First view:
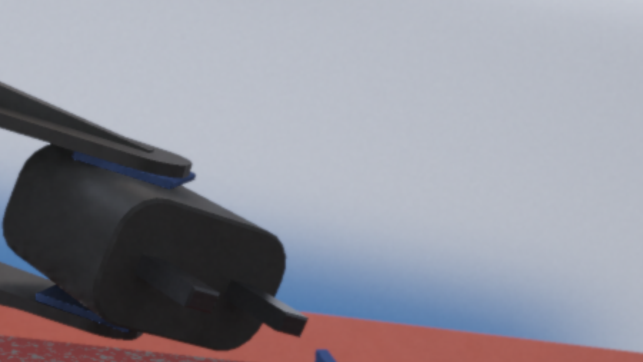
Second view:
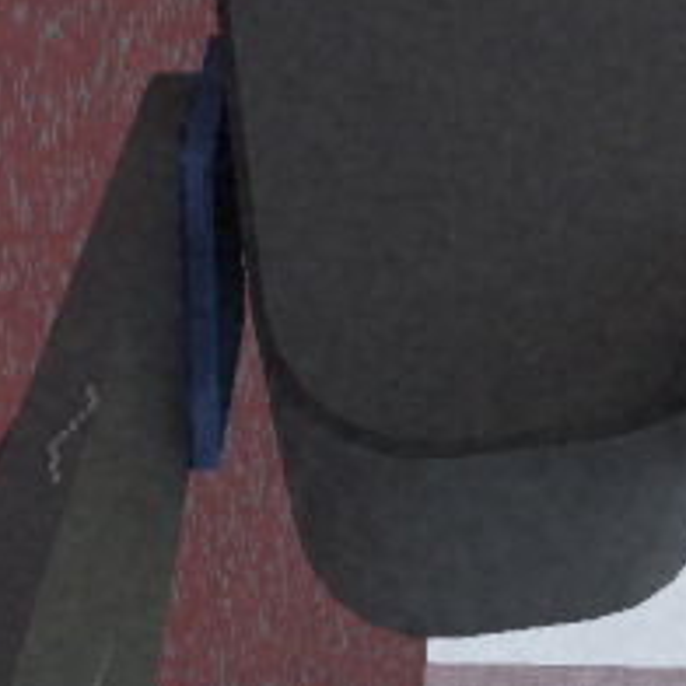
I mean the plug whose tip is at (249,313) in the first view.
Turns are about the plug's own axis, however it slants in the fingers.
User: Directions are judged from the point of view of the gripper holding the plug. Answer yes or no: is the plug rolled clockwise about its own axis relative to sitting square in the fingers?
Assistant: No

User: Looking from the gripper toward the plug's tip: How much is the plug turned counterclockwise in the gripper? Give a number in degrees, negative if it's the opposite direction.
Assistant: 8

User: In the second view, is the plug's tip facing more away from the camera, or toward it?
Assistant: Away
